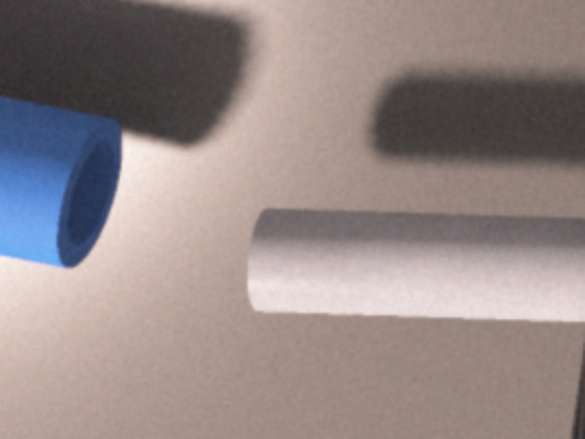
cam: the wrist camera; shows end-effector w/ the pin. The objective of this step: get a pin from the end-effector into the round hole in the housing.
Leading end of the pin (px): (263, 258)
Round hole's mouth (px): (92, 193)
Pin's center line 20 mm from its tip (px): (442, 264)
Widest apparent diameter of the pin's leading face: 103 px
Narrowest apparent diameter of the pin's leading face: 29 px
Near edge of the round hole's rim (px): (74, 188)
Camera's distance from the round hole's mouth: 13.1 cm
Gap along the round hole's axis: 20.6 mm
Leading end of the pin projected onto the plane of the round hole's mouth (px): (77, 222)
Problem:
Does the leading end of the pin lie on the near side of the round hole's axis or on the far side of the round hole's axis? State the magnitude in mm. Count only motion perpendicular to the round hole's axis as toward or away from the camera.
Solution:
2.0 mm to the near side
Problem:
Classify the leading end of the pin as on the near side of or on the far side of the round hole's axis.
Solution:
Near side
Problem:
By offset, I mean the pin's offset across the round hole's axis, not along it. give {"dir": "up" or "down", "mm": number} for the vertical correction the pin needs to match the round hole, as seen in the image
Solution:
{"dir": "up", "mm": 3.4}
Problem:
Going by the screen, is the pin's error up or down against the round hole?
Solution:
The error is down on the screen.
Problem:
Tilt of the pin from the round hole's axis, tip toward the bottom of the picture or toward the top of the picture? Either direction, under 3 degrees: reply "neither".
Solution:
Down
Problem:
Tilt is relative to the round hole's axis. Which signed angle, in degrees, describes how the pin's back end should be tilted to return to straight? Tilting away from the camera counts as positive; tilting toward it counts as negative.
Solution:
+7°
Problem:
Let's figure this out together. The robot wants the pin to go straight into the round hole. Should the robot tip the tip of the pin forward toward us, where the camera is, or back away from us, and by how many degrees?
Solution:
Forward toward us, 7 degrees.
